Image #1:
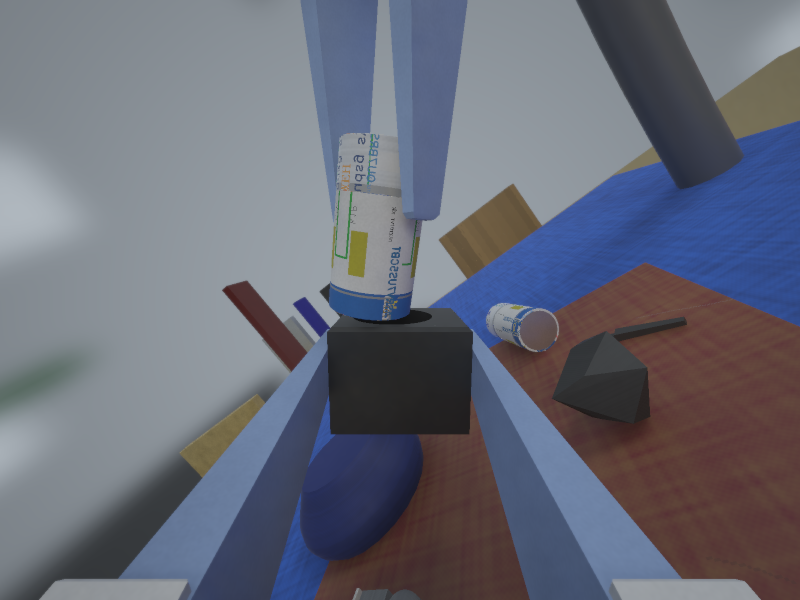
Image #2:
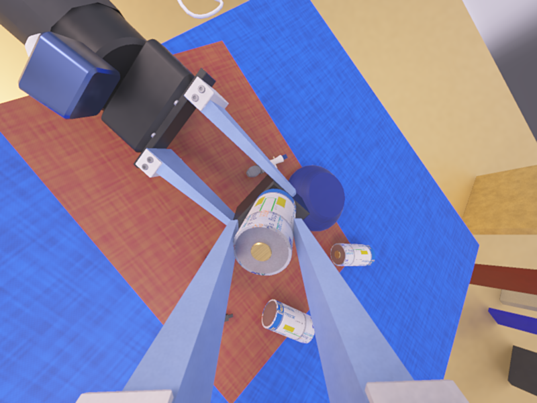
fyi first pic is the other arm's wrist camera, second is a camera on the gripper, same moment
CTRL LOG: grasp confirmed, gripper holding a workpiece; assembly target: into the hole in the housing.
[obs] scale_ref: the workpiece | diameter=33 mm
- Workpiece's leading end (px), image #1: [369, 306]
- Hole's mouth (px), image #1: [392, 315]
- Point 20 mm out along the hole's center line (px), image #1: [392, 269]
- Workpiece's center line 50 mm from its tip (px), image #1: [383, 177]
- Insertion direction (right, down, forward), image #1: [0.00, 0.99, 0.15]
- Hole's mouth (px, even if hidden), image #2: [273, 218]
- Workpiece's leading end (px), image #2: [275, 208]
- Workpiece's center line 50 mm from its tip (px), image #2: [264, 240]
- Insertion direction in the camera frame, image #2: [-0.02, -0.36, 0.93]
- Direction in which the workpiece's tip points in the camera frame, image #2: [0.15, -0.36, 0.92]
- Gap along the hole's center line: 5.1 mm
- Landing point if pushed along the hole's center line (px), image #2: [275, 205]
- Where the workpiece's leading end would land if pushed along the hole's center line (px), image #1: [370, 319]

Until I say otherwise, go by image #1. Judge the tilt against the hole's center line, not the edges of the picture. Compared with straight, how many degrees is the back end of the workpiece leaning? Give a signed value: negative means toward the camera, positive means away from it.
-7.8°

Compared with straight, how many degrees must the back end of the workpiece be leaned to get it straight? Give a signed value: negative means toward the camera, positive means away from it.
+7.8°

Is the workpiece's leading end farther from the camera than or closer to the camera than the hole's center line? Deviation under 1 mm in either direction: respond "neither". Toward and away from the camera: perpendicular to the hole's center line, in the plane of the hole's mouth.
Closer

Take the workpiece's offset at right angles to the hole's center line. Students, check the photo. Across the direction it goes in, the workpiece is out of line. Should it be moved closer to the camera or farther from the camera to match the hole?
Farther
